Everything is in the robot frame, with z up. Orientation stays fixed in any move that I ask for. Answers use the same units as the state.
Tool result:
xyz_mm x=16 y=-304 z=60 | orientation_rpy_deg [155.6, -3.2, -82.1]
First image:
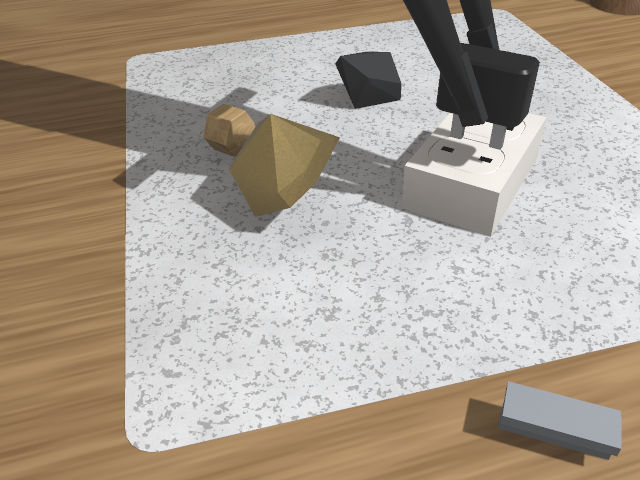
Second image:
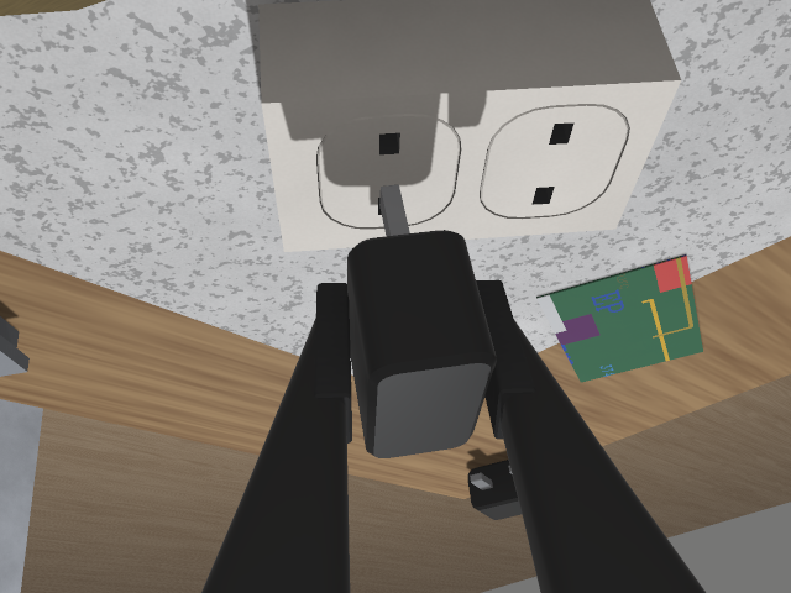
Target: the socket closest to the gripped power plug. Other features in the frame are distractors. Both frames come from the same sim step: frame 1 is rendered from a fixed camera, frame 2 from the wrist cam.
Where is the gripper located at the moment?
x=16 y=-304 z=60

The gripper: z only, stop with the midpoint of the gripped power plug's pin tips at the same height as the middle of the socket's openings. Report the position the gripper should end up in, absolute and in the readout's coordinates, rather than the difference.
x=16 y=-304 z=50
